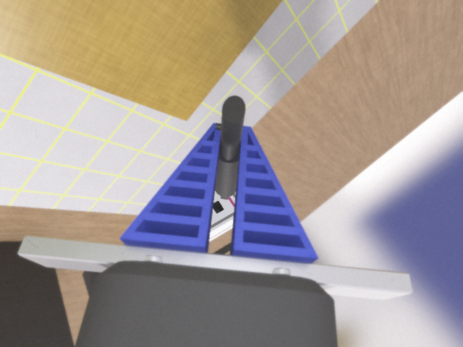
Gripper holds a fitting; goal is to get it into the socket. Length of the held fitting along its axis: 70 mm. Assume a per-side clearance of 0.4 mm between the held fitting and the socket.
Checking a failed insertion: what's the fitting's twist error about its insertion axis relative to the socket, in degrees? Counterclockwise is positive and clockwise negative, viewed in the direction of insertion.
-40°
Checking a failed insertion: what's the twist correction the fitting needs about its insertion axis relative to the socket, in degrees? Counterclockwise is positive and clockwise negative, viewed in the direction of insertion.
40°
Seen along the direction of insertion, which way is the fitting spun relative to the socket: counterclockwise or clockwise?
It's spun clockwise.
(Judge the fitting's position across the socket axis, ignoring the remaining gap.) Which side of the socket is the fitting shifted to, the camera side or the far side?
The far side, 4.5 mm.
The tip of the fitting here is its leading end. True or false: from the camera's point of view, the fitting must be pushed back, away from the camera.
False
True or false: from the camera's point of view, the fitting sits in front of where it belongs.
False
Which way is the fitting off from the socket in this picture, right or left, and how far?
Right, 3.8 mm
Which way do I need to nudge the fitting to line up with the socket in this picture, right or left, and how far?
Left, 3.8 mm
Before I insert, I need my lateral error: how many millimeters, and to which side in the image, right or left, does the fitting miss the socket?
3.8 mm, right
